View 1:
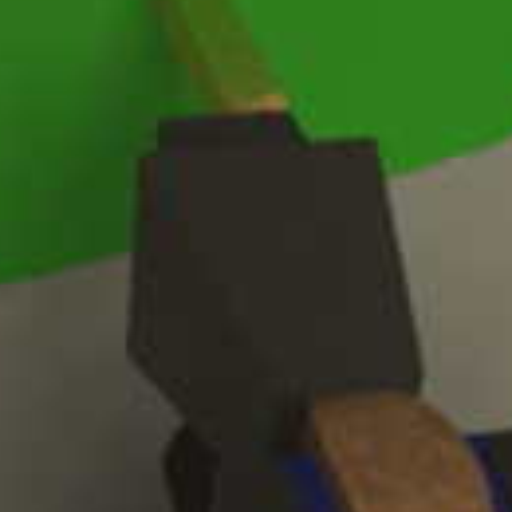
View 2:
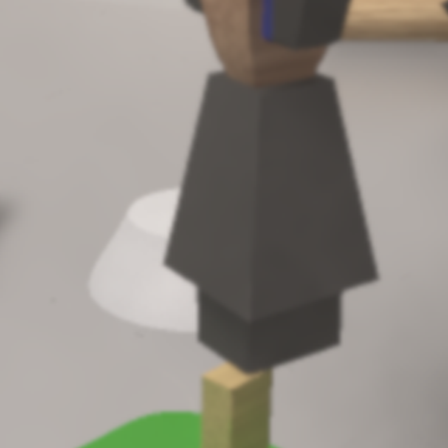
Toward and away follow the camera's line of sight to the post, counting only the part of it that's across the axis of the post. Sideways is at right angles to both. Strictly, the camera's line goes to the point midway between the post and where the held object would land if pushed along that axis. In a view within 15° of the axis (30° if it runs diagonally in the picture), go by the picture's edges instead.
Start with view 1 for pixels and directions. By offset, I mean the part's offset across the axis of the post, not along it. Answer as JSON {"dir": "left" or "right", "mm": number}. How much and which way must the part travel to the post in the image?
{"dir": "right", "mm": 5}
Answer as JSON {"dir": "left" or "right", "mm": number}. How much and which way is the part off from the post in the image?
{"dir": "left", "mm": 5}
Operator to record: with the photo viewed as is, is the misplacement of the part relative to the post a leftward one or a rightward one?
Leftward
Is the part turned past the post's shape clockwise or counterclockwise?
clockwise
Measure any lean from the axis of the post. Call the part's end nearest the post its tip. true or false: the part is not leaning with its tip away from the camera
false
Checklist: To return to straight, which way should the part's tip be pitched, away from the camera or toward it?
The tip should be pitched 1.6° toward the camera.
